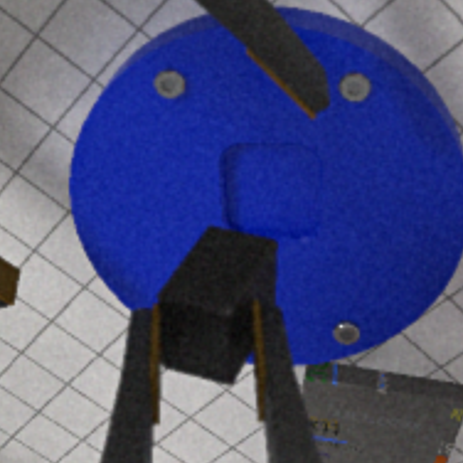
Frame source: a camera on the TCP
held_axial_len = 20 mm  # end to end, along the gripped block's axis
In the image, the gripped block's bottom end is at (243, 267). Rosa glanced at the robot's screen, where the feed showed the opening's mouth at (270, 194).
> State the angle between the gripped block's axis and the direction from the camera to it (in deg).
40.9
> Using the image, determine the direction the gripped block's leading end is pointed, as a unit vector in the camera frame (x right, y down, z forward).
[0.33, -0.69, 0.65]
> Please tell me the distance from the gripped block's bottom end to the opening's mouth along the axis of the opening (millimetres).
43.4
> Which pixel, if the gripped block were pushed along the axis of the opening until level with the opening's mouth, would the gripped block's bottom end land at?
(270, 146)
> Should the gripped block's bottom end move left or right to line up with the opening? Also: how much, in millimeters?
2.2 mm right
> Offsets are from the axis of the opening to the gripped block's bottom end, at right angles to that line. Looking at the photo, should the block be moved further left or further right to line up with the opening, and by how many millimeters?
Further right, 2.2 mm
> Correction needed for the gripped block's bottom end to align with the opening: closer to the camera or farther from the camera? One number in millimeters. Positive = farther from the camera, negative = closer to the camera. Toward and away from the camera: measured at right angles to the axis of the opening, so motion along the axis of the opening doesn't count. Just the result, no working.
+11.2
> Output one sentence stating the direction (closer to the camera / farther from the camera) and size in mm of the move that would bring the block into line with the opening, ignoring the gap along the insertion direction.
Move it 11.2 mm farther from the camera.
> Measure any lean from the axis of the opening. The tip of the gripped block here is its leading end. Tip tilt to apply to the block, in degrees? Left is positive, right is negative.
+13.6°
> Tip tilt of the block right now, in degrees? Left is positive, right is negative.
-13.6°
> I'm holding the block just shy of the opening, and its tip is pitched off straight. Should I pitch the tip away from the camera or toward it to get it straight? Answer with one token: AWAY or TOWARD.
AWAY
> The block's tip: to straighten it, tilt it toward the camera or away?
Away, by 2.7°.
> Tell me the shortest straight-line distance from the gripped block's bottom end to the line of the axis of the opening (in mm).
11.4
